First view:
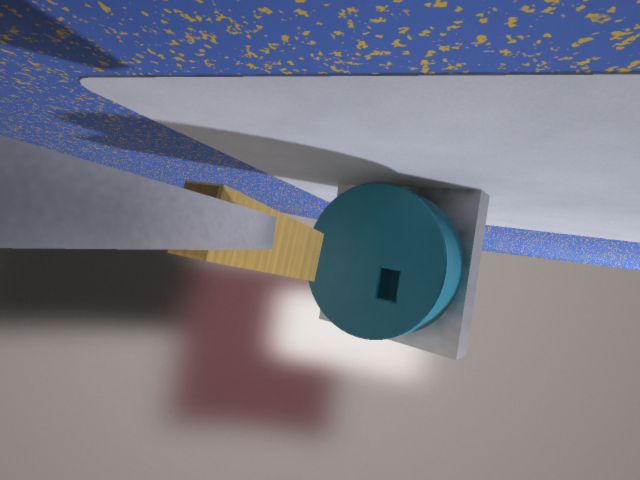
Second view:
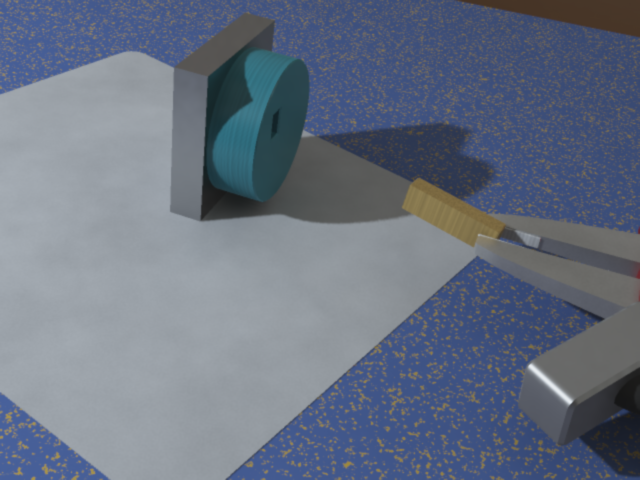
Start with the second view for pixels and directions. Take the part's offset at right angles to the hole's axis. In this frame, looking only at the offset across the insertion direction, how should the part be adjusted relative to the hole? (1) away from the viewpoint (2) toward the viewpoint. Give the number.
1

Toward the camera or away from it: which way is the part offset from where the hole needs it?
Toward

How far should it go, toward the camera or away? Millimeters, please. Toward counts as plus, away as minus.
-1.1 mm

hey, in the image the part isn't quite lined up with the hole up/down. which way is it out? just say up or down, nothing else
down

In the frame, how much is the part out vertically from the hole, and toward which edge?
12.7 mm, toward the bottom edge

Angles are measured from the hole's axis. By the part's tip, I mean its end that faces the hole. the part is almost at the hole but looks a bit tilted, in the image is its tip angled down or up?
its tip is angled up.

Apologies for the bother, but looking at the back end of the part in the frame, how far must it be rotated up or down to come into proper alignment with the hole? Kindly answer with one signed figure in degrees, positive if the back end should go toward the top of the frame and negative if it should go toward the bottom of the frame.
+12°

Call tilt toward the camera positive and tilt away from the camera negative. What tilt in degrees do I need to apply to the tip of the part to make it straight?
+7°

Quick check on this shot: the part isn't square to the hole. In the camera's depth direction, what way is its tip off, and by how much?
Away from the camera, 7°

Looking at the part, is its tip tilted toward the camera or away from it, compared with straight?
away
